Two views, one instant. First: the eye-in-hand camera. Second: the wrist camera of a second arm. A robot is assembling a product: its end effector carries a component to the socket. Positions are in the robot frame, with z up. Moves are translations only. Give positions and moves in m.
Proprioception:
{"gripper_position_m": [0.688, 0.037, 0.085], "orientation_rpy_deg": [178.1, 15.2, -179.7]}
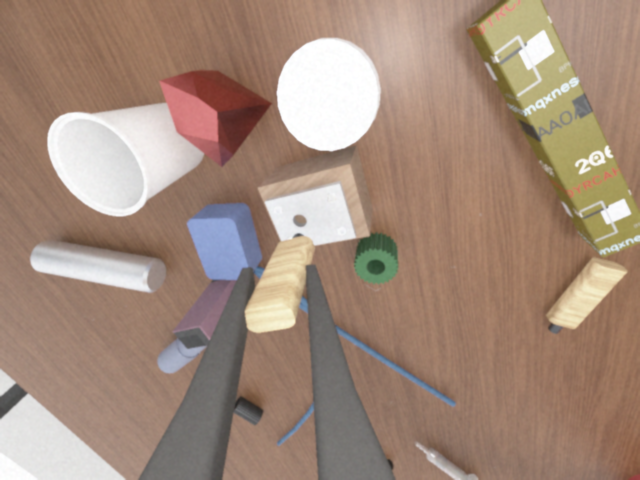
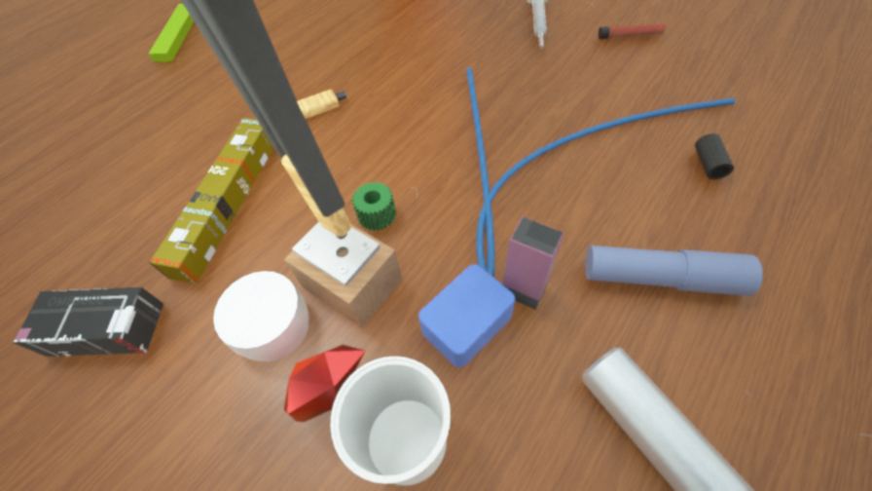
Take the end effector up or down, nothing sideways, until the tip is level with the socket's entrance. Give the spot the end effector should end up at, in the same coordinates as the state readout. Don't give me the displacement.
[0.688, 0.037, 0.074]
